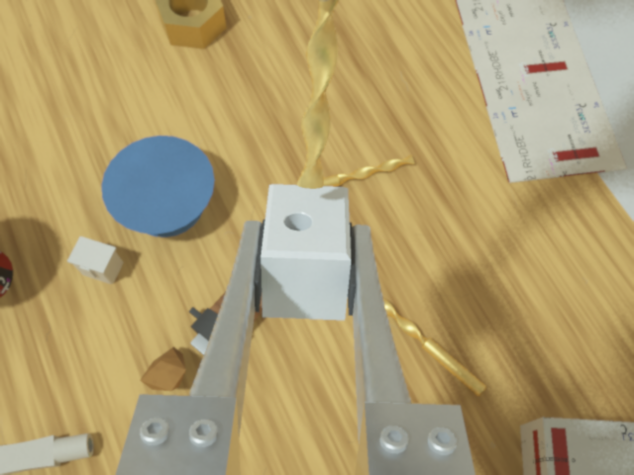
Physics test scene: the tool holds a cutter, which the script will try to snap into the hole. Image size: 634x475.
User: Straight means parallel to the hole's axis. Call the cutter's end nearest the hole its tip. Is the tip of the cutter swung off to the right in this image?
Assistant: No.
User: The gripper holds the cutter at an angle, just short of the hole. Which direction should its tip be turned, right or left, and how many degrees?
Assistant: Right, 2 degrees
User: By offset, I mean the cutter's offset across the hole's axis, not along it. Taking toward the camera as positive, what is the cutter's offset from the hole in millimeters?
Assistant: -3.2 mm
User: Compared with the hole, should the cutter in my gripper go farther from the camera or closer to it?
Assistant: It should go closer to the camera.
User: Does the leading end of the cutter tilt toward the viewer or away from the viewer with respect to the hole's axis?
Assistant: Toward
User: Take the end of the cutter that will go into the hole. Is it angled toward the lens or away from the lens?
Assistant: Toward the lens
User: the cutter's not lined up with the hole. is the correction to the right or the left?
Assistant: to the left
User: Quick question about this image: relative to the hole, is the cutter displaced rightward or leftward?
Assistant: It's displaced rightward.
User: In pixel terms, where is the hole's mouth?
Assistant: [298, 221]
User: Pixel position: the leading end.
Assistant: [310, 185]
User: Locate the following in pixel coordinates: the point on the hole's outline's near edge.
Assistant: [297, 230]
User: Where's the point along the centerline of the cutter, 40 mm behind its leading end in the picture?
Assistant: [324, 24]
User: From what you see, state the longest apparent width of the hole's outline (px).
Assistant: 28 px
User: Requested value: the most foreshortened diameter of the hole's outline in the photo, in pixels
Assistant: 18 px
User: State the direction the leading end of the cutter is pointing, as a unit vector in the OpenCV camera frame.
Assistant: [-0.08, 0.79, 0.61]
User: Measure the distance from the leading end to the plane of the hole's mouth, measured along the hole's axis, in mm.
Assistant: 9.0 mm
